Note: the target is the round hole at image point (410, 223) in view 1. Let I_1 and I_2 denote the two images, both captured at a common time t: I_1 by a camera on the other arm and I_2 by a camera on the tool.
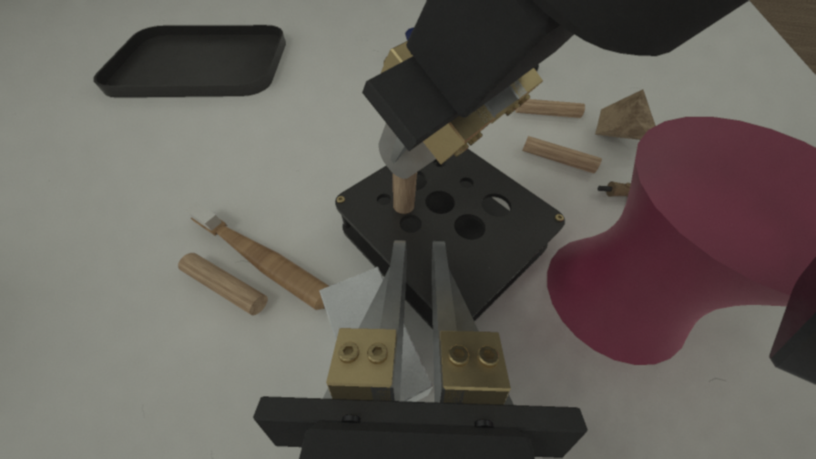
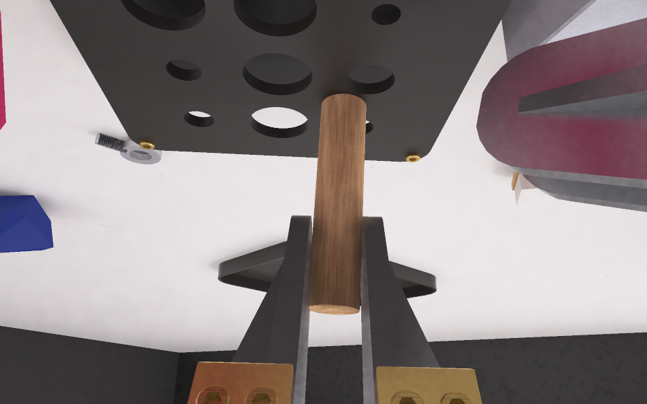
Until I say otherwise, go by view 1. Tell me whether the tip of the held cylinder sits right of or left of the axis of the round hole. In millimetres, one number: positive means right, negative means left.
-4.6
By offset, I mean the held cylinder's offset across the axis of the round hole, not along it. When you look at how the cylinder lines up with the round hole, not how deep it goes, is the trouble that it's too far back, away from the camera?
Yes
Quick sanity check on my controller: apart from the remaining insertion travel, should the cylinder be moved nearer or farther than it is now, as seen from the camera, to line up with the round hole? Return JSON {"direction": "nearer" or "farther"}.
{"direction": "nearer"}
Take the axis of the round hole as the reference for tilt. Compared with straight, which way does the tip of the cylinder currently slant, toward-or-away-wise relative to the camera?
Toward the camera
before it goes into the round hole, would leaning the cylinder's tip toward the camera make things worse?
yes
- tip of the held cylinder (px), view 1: (403, 205)
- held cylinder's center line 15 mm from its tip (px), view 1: (404, 189)
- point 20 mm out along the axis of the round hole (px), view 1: (411, 203)
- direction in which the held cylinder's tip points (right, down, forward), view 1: [-0.04, 0.58, 0.81]
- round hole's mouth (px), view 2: (370, 80)
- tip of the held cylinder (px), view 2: (343, 106)
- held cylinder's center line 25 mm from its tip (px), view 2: (340, 180)
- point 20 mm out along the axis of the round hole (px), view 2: (370, 142)
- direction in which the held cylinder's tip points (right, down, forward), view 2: [0.06, -0.92, 0.39]
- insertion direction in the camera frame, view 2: [0.03, -0.92, 0.39]
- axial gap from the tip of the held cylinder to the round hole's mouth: 0.4 mm
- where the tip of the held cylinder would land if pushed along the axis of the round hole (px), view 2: (343, 105)
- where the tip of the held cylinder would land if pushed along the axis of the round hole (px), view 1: (403, 205)
